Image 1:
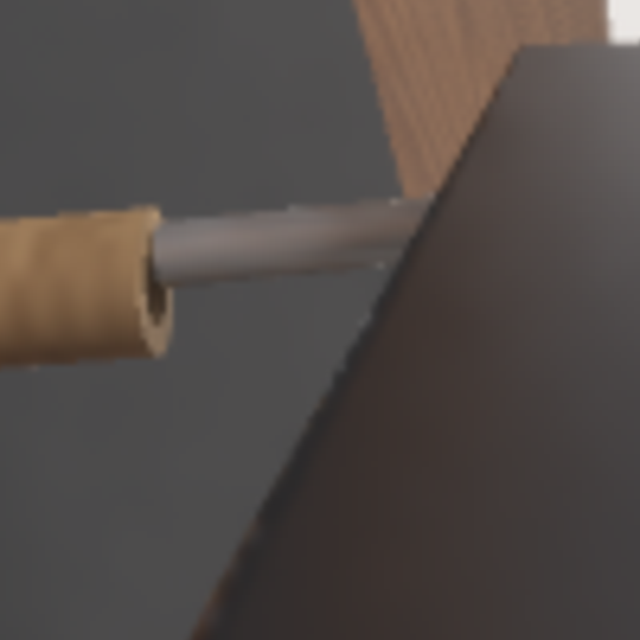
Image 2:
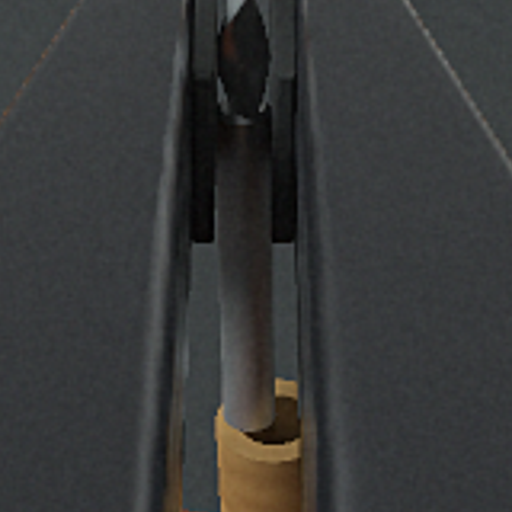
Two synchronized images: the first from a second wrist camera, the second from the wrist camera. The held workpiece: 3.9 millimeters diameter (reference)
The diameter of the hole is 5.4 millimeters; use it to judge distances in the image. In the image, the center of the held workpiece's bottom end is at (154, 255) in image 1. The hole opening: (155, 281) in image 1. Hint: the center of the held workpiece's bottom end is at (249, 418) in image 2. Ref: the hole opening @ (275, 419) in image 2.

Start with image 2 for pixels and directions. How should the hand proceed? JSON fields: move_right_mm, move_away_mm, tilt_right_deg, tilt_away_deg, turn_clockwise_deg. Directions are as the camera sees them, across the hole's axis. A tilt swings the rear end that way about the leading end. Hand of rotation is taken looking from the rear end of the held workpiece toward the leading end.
{"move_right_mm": 1.9, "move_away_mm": 0.0, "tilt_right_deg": -1, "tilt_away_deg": -3, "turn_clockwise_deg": 0}
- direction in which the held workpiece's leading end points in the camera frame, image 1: [-1.00, 0.09, -0.02]
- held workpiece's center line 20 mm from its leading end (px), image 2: (244, 184)
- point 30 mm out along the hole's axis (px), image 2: (260, 72)
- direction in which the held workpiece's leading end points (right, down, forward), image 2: [0.02, 0.94, 0.34]
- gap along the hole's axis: 0.2 mm
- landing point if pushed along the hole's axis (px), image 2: (249, 421)
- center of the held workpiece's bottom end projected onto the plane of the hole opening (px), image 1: (150, 255)

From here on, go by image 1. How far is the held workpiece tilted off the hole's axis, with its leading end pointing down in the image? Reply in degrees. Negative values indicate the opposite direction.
1
